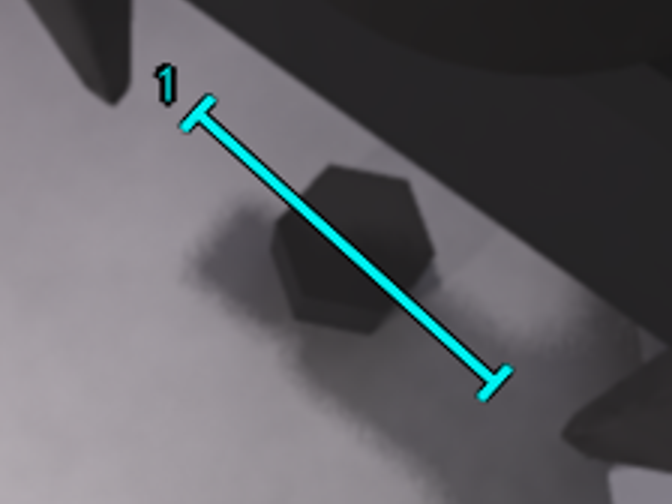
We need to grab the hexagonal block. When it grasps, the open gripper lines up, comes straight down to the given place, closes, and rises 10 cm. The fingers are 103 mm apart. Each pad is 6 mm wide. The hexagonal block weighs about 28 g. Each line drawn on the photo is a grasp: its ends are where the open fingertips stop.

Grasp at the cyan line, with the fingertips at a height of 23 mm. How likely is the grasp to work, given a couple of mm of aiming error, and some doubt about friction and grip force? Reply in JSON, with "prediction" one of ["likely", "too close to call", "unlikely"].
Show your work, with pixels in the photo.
Open fingertips: (197, 113) and (494, 382)
Way in: clear.
The fingers overlap it by 5 mm from their tips.
Width at the pads: 35 mm
Once gripped, the pads press on it head-on.
Weight: about 28 g
Center of mass: (350, 251), 2 mm horizontally from the middle of where it's gripped
The pads can hold that.
Answer: {"prediction": "likely"}
